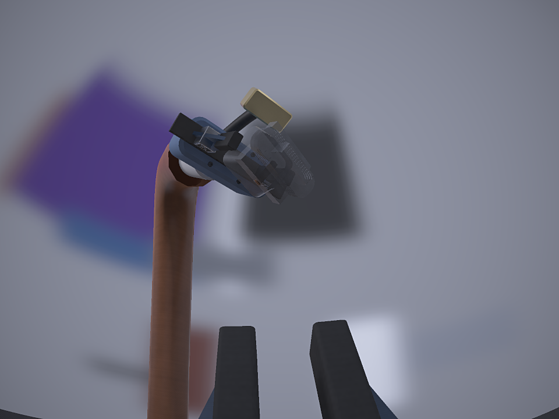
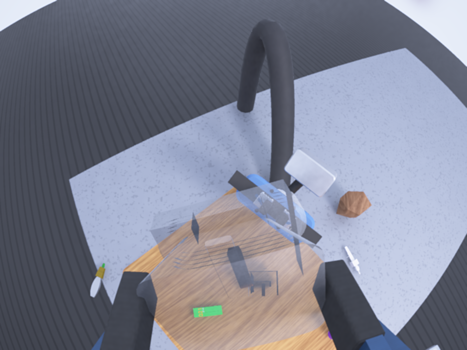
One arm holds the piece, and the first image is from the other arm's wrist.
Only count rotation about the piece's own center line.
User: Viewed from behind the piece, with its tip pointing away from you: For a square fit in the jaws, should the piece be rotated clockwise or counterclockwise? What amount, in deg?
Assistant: Clockwise, 15°

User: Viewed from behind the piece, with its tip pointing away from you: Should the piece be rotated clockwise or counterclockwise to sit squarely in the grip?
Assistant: Clockwise

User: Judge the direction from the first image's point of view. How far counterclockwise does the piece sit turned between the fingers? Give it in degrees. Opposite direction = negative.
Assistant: -15

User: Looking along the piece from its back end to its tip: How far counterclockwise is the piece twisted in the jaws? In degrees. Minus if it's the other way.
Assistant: 15
